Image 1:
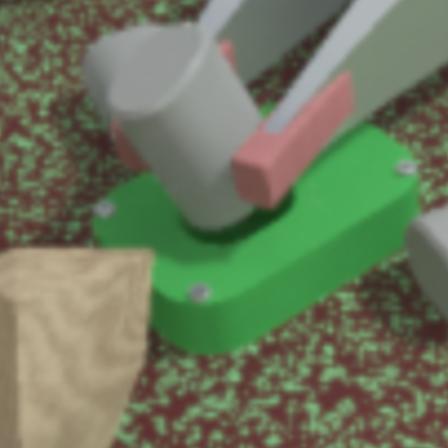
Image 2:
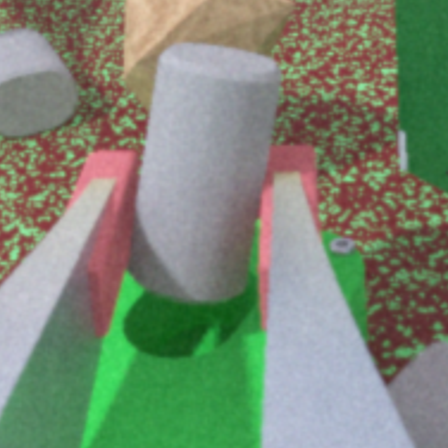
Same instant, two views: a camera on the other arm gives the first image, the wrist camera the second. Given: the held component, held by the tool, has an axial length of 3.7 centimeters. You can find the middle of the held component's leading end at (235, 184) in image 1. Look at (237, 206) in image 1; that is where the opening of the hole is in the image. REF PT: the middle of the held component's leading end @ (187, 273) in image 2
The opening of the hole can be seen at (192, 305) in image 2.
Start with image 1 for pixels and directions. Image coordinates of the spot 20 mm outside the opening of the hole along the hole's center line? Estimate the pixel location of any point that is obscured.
(226, 134)
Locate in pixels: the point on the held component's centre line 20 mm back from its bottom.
(193, 122)
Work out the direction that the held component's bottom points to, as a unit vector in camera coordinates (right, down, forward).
[0.40, 0.58, 0.71]
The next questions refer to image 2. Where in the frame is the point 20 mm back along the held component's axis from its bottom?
(206, 157)
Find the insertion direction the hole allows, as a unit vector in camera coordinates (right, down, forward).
[0.09, 0.93, 0.35]
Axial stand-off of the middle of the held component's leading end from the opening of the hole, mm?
6.4 mm
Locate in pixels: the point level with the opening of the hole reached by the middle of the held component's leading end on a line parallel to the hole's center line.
(191, 305)
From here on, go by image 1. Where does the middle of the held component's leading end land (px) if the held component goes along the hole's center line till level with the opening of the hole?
(238, 206)
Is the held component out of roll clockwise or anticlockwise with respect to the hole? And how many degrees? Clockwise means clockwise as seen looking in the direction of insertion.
anticlockwise, 21 deg
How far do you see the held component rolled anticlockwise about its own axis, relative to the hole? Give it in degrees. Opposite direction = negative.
21
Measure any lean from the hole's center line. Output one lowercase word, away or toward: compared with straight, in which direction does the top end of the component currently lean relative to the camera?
toward
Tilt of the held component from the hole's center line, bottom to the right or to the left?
right
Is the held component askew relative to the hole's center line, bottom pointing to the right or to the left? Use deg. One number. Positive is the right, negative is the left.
20
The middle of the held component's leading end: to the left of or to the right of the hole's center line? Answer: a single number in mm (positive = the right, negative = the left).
0.2
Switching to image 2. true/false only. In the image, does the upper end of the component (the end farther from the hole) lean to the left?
false
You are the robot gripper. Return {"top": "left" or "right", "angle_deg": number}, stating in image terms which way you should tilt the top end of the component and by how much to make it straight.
{"top": "left", "angle_deg": 16}
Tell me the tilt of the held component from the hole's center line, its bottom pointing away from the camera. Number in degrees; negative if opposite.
-12
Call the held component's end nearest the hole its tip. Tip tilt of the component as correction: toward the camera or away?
As correction, the tip should be tilted 12° away from the camera.
